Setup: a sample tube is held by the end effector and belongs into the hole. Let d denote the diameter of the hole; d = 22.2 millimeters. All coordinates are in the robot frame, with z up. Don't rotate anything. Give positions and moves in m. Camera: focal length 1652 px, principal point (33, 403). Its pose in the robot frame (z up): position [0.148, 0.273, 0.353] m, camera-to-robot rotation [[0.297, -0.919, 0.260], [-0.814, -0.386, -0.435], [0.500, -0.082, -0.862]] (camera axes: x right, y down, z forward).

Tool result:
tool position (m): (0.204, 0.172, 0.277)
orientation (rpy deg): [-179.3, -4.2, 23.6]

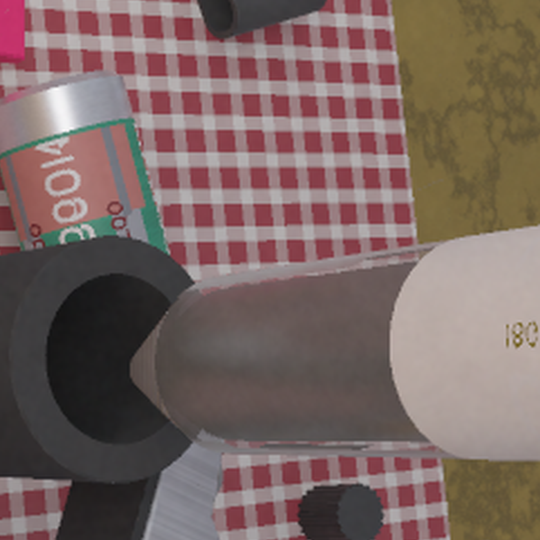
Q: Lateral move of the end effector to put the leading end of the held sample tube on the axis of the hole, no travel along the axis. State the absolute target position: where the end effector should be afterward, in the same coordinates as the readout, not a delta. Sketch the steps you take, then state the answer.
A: Now at (0.204, 0.172, 0.277)
Move by (0.001, 0.002, 0.000)
x: 0.204 + 0.001 = 0.205
y: 0.172 + 0.002 = 0.174
z: 0.277 + 0.000 = 0.277
Answer: (0.205, 0.174, 0.277)
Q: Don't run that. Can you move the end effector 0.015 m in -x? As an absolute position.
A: (0.189, 0.172, 0.277)
